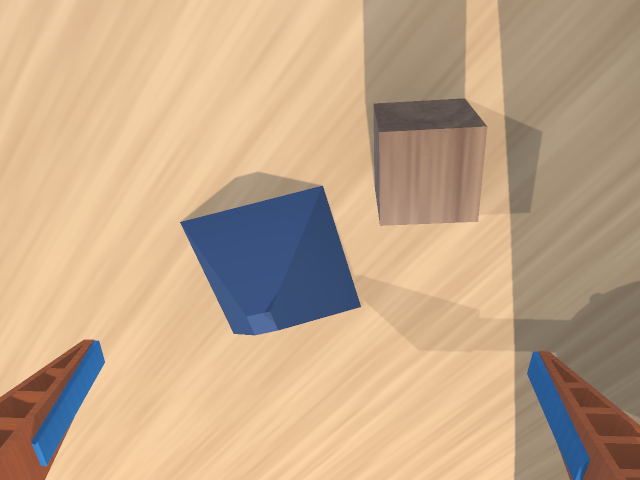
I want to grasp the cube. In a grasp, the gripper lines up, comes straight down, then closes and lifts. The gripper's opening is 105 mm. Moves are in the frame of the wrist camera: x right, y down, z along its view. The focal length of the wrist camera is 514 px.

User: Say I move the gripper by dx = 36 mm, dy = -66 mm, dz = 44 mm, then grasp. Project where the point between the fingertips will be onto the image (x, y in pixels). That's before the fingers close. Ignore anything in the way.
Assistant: [424, 125]

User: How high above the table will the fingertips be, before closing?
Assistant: 7 mm

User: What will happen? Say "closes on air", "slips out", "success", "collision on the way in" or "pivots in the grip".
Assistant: success

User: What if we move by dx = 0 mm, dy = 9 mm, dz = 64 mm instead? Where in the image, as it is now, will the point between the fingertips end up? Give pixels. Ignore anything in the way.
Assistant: [315, 342]

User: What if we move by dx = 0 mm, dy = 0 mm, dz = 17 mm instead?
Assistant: [314, 342]
